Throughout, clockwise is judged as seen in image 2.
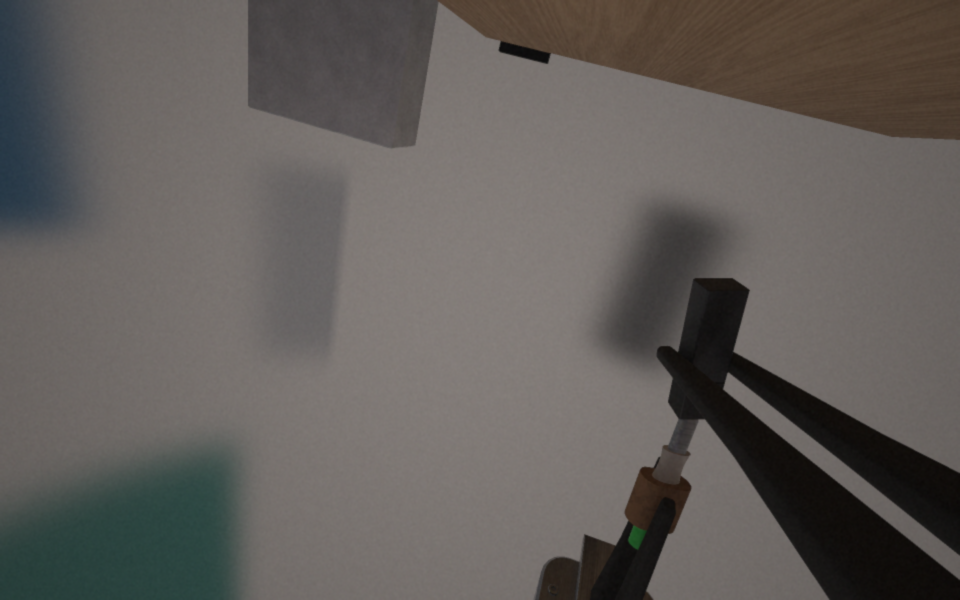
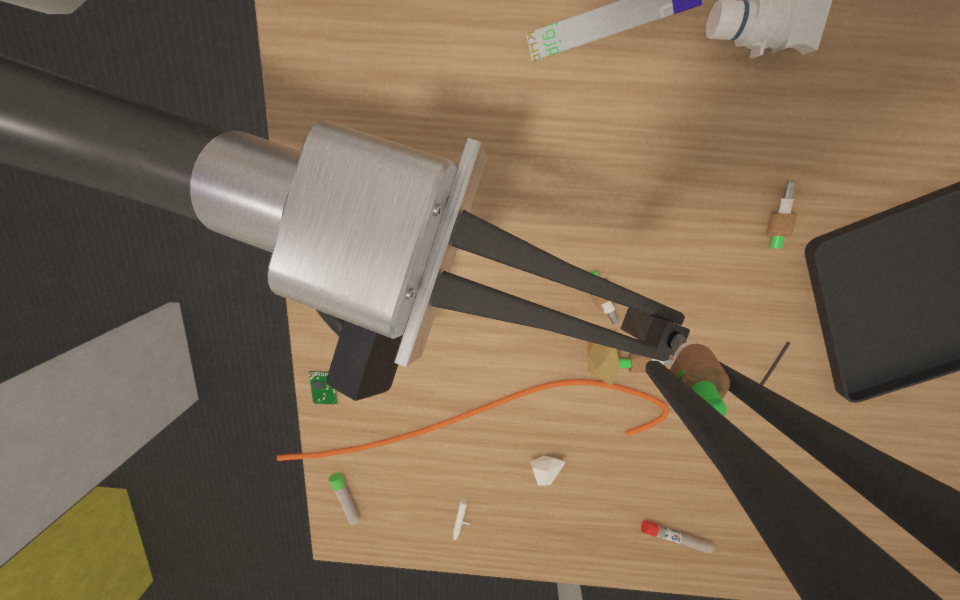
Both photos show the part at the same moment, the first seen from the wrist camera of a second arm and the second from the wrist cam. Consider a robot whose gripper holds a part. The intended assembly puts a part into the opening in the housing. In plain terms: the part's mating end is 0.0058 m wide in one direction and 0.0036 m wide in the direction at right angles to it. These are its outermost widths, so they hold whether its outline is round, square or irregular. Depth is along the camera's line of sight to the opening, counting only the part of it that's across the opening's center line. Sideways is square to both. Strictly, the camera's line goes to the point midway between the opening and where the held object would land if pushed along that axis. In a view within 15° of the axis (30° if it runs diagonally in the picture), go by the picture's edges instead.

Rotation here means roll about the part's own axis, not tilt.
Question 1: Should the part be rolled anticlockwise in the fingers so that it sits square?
Yes
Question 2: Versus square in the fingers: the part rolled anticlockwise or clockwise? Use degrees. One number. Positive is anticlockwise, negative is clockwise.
-20
